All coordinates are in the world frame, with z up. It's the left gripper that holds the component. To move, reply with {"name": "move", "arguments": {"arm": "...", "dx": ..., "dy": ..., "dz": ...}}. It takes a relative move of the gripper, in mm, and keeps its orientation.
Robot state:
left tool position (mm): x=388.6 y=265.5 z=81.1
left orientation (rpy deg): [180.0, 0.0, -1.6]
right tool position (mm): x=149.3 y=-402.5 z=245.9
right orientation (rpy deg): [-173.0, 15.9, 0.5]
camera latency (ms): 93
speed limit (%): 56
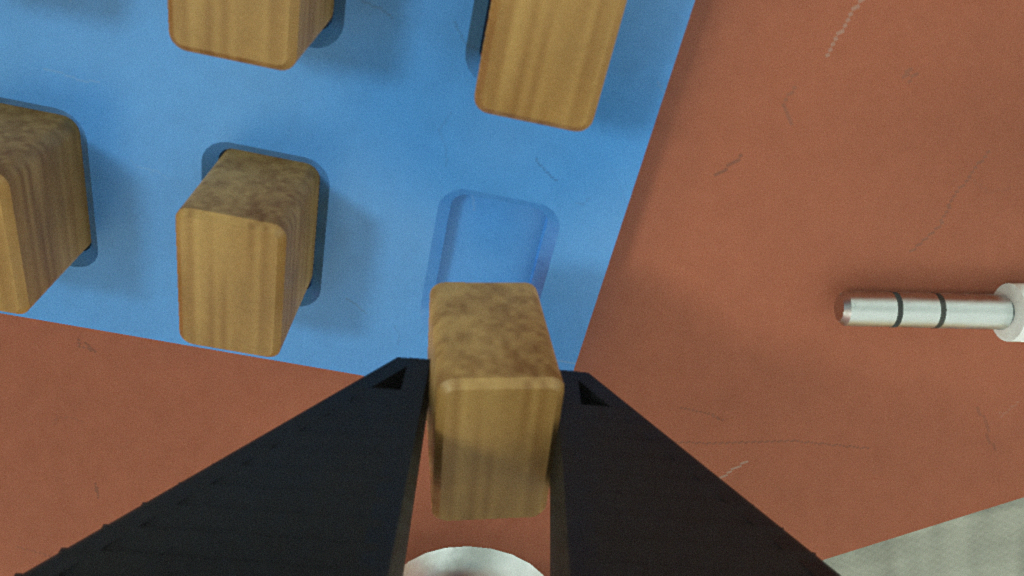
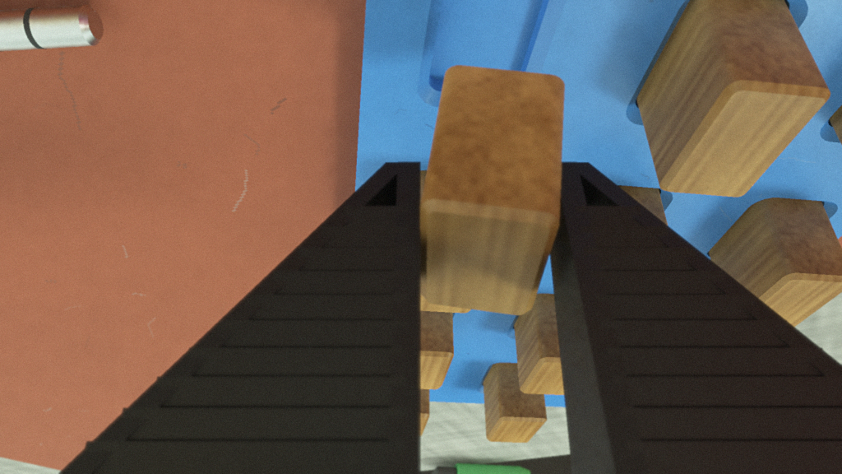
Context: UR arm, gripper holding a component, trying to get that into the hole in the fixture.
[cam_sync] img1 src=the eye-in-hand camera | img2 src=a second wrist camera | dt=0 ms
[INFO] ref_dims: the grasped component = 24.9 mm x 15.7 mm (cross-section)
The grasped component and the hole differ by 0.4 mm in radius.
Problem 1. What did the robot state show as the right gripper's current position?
x=149.3 y=-402.5 z=245.9
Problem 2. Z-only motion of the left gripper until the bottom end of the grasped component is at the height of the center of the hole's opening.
{"name": "move", "arguments": {"arm": "left", "dx": 0.0, "dy": 0.0, "dz": -19.9}}
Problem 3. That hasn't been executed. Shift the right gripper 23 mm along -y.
{"name": "move", "arguments": {"arm": "right", "dx": 0.0, "dy": -23.0, "dz": 0.0}}
